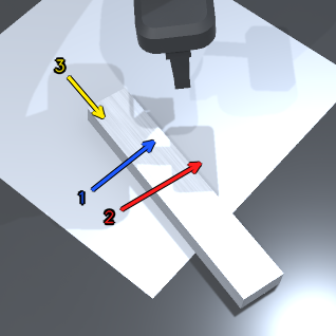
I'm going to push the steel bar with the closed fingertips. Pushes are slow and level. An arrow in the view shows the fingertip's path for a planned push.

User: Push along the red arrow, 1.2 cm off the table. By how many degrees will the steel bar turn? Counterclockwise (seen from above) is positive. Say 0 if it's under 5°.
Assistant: -30
